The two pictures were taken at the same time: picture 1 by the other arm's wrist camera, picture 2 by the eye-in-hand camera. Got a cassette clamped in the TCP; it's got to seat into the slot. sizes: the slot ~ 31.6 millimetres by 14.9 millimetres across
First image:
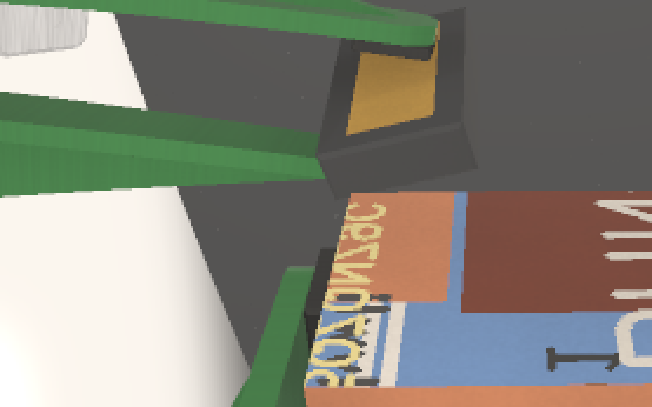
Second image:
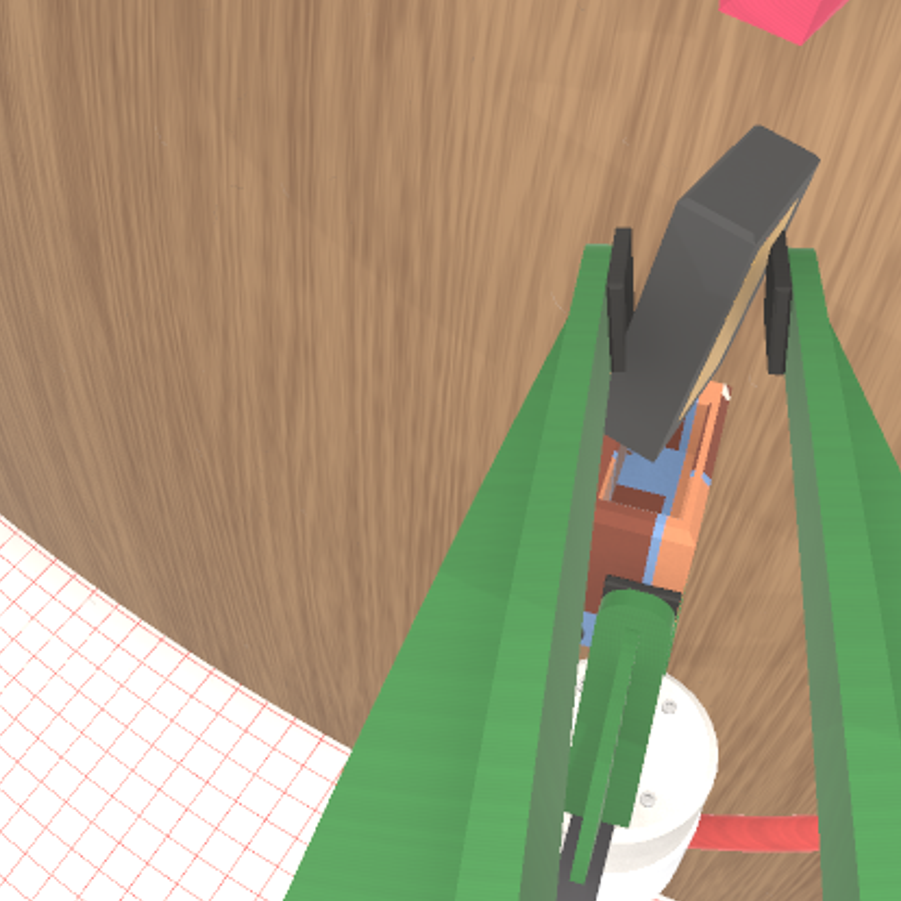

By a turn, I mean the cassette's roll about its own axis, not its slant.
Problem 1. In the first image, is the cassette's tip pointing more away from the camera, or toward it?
Toward
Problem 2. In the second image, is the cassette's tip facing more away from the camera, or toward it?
Away
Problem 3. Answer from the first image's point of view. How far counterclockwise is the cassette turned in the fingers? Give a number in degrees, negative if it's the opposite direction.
24
